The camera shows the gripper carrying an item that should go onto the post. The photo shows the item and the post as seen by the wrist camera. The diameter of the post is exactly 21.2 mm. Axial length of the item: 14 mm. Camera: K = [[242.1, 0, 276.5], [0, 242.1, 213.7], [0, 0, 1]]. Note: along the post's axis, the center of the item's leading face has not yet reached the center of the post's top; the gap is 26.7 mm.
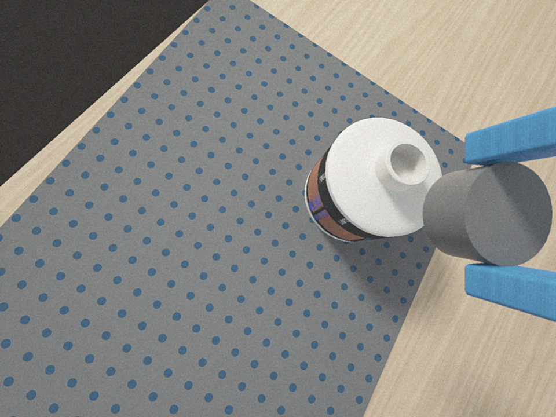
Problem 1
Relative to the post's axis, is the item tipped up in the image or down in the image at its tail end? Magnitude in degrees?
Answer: 9.6° down
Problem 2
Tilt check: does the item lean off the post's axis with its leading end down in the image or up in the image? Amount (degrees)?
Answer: 9.6° up
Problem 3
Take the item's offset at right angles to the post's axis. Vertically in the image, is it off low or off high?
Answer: Low
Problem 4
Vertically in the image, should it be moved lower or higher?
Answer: Higher
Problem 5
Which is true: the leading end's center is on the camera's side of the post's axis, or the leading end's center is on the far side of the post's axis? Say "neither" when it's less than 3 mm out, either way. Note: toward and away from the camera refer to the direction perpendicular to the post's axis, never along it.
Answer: Camera's side
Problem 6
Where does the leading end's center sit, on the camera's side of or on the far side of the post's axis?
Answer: Camera's side
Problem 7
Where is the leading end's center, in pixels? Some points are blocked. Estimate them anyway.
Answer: (460, 214)
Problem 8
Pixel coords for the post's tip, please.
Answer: (408, 162)
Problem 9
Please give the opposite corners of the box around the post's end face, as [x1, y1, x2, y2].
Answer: [387, 140, 429, 184]
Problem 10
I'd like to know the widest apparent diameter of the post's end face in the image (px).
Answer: 47
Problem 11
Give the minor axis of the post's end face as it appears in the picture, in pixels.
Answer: 39
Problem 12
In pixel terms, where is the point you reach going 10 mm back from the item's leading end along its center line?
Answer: (494, 214)
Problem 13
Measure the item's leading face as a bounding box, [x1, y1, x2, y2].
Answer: [421, 171, 496, 256]
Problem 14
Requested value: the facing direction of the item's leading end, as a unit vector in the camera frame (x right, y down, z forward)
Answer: [-0.15, 0.00, 0.99]
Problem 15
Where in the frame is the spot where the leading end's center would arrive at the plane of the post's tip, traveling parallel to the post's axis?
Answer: (403, 225)
